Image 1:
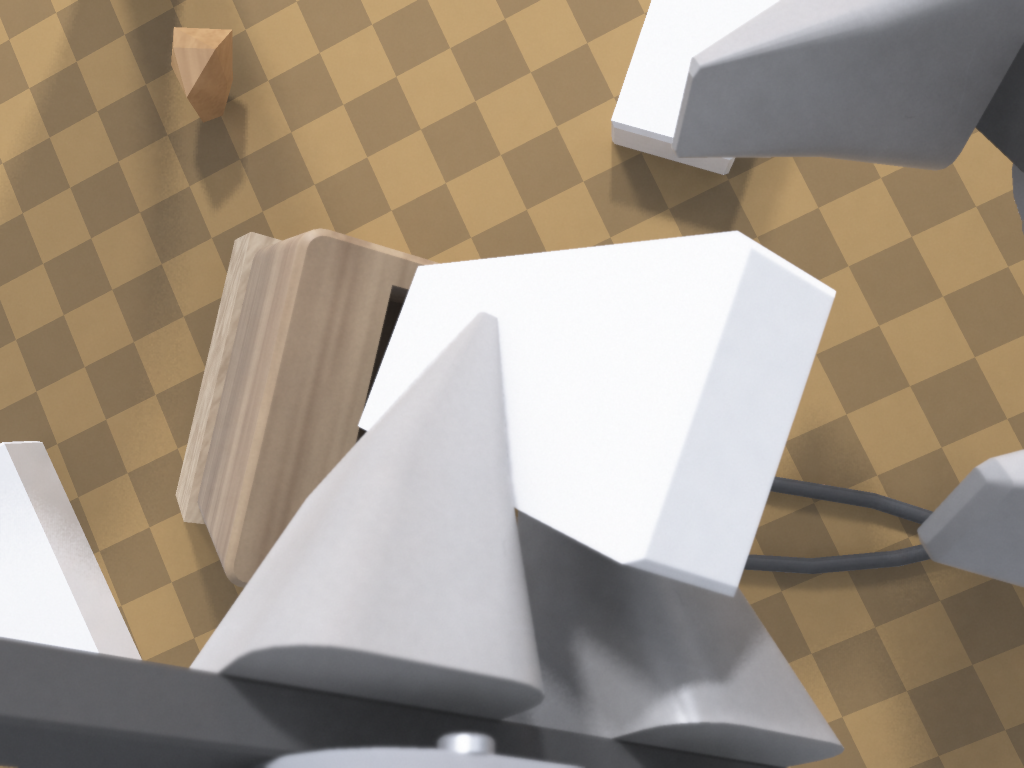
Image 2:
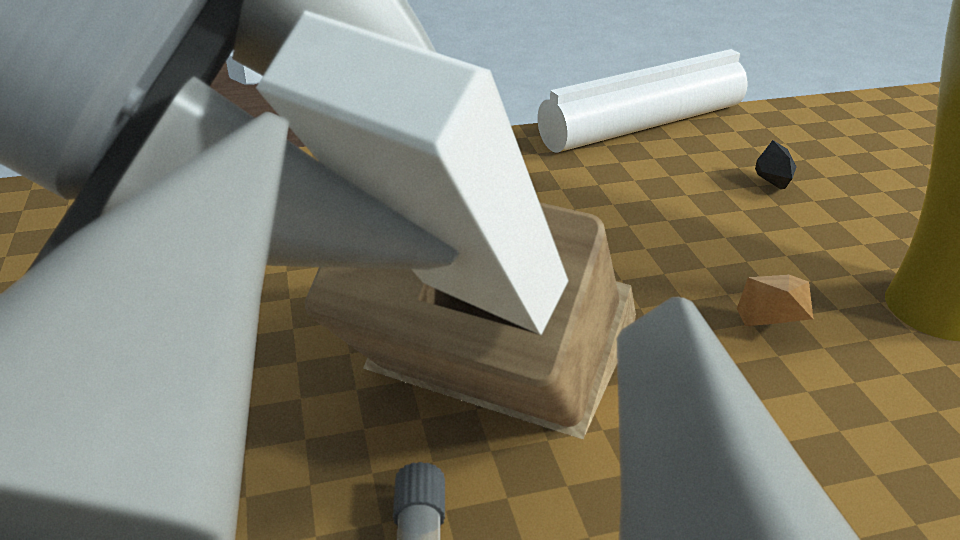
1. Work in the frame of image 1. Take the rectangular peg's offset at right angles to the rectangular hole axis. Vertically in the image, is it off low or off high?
High
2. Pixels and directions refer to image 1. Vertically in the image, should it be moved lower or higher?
Lower
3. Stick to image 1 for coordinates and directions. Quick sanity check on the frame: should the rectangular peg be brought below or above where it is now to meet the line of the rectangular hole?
Below
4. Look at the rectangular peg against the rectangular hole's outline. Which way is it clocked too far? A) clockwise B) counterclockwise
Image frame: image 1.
A
